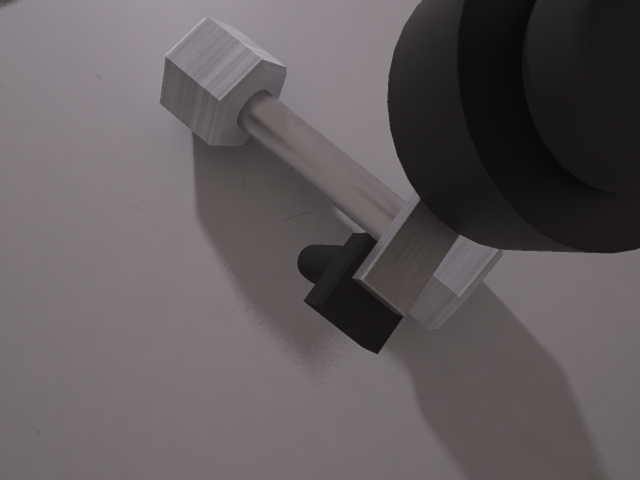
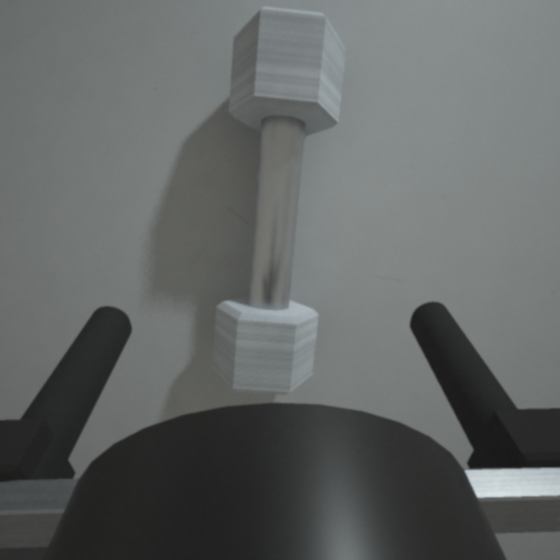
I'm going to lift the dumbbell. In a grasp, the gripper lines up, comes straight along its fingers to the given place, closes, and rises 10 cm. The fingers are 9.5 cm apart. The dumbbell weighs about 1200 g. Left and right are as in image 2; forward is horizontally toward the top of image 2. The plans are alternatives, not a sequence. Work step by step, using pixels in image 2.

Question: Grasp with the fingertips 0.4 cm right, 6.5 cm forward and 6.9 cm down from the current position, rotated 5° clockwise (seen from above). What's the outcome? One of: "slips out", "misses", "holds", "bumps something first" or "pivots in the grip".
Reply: Open fingertips: (186, 155) and (370, 170)
Their height above the table: 3.7 cm
Way in: clear.
The fingers overlap it by 0.4 cm from their tips.
They meet a corner or a slope.
That's too steep for friction to hold.
Answer: slips out

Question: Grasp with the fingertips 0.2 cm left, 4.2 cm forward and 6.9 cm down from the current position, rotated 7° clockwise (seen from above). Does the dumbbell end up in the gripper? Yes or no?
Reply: Open fingertips: (176, 198) and (357, 220)
Their height above the table: 3.6 cm
Way in: clear.
The fingers overlap it by 0.4 cm from their tips.
They meet a corner or a slope.
That's too steep for friction to hold.
Answer: No

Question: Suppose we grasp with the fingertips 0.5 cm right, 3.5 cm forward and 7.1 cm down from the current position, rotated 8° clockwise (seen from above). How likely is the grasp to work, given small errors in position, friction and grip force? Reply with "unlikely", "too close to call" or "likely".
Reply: Open fingertips: (190, 210) and (367, 234)
Their height above the table: 3.5 cm
Way in: clear.
The fingers overlap it by 0.6 cm from their tips.
They meet a corner or a slope.
That's too steep for friction to hold.
Answer: unlikely
